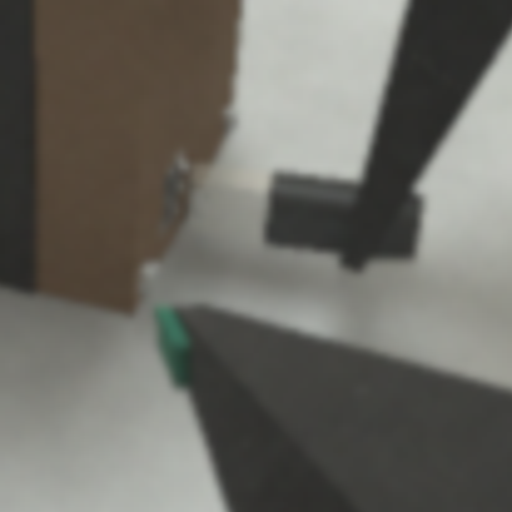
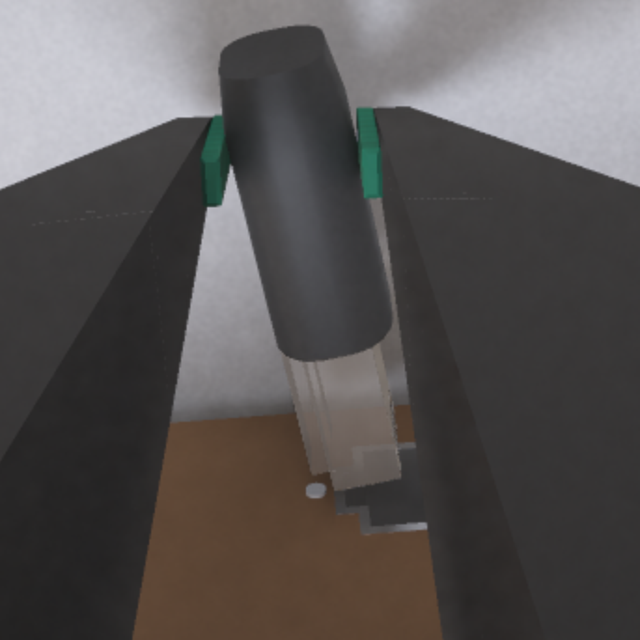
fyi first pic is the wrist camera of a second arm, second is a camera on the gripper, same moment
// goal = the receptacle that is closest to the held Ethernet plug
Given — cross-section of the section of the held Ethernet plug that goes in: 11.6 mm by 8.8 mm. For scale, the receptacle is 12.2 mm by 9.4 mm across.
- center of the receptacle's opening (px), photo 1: [170, 194]
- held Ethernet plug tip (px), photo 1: [189, 197]
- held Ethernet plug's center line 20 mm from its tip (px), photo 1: [294, 211]
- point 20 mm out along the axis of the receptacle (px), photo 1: [273, 218]
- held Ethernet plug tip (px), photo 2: [365, 451]
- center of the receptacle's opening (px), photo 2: [402, 485]
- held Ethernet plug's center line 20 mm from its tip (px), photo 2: [324, 276]
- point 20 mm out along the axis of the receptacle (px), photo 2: [395, 307]
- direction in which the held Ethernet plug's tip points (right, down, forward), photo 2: [0.19, 0.92, 0.33]
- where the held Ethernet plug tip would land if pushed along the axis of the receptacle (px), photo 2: [366, 475]
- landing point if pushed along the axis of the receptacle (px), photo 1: [175, 193]
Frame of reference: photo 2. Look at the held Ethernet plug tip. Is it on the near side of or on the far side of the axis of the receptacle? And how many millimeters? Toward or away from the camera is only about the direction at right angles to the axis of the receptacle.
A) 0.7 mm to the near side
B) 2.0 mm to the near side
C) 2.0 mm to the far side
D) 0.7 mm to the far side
C
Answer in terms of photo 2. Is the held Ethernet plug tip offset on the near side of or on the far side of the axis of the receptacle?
far side
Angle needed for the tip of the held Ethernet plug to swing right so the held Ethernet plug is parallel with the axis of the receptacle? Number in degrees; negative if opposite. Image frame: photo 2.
-8.9
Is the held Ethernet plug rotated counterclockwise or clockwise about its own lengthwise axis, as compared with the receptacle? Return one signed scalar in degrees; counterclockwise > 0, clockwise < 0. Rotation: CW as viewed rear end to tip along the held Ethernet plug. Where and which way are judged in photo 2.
-1.6
